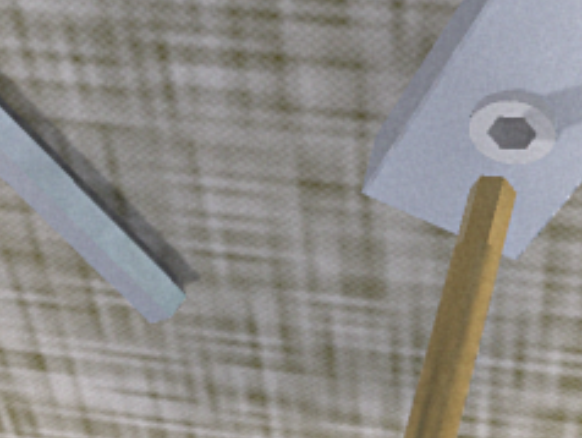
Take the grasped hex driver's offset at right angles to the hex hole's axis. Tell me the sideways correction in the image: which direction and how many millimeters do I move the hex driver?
Right, 0.7 mm
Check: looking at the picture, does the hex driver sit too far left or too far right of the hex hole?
Too far left
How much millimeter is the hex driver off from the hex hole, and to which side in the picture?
0.7 mm to the left
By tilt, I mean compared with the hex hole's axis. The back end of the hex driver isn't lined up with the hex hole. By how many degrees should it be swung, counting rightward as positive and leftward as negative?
+2°
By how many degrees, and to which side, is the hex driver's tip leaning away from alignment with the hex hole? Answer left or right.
2 degrees, right
